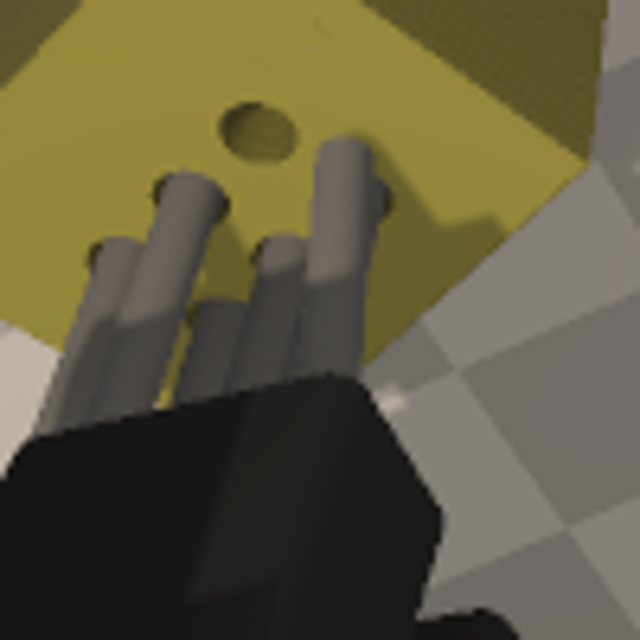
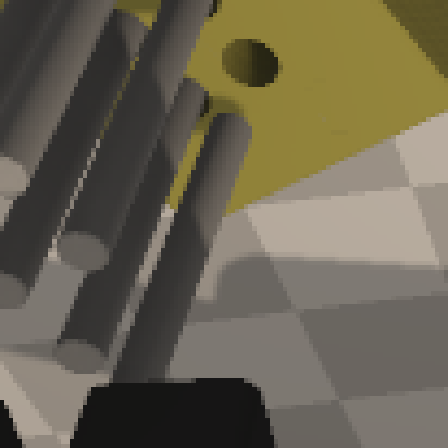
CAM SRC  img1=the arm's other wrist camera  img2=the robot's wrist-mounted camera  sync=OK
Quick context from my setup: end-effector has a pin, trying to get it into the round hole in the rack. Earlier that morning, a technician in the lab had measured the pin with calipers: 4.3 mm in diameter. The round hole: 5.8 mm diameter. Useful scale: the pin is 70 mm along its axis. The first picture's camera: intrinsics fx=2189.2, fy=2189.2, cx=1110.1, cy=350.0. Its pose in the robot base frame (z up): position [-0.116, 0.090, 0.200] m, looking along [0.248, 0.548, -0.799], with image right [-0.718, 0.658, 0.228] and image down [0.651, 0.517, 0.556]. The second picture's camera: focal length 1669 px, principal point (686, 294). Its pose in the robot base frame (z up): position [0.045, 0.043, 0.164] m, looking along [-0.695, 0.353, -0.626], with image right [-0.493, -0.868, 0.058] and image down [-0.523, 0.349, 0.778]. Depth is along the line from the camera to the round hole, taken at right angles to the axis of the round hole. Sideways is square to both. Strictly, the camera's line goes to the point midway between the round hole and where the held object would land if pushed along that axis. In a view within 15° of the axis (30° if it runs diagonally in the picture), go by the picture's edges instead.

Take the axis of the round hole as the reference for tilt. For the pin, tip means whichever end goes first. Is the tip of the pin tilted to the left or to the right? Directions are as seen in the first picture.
The tip is tilted to the left.
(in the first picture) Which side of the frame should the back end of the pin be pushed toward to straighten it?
Left
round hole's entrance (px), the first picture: (258, 133)
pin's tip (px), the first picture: (345, 157)
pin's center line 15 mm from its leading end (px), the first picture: (336, 282)
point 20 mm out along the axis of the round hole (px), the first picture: (208, 296)
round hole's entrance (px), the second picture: (250, 63)
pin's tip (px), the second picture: (232, 126)
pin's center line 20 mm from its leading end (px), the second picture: (177, 272)
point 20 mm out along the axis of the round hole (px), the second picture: (204, 192)
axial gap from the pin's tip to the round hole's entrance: 2.3 mm
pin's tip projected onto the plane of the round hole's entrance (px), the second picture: (237, 113)
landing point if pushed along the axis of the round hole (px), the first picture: (349, 140)
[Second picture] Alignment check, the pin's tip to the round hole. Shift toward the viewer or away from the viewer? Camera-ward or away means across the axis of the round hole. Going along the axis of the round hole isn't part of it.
toward
